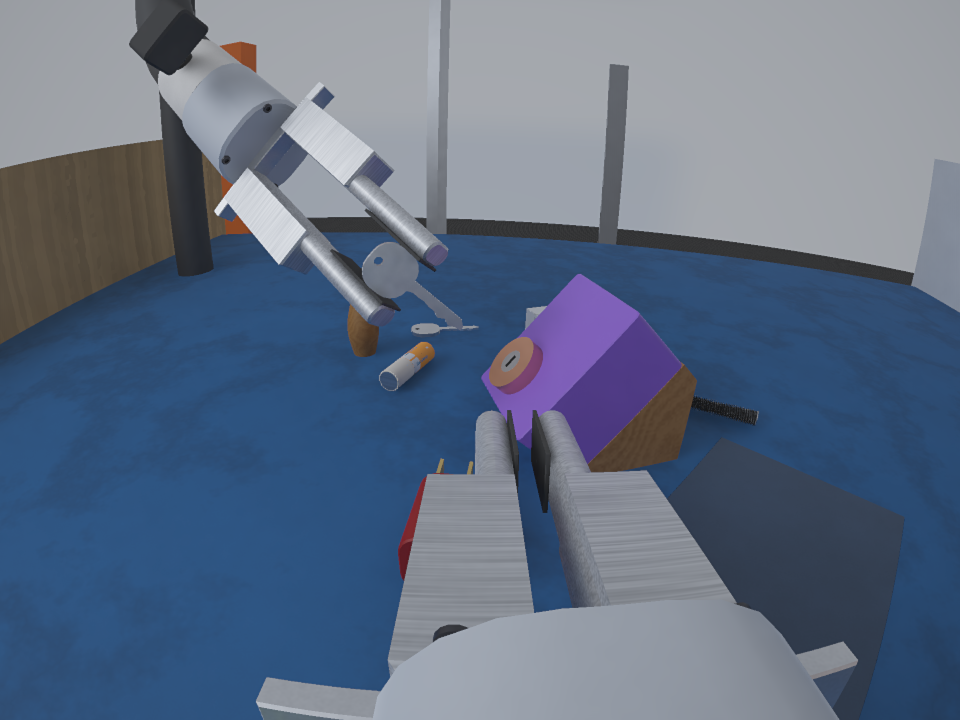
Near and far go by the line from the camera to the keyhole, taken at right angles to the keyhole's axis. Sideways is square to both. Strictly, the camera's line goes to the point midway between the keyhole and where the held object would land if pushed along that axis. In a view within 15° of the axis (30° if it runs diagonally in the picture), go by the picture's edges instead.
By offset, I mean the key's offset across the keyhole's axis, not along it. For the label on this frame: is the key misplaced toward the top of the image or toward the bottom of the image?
Bottom
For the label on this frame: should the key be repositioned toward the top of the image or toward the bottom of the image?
Top
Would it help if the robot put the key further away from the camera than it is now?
Yes
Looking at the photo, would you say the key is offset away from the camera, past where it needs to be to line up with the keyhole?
No
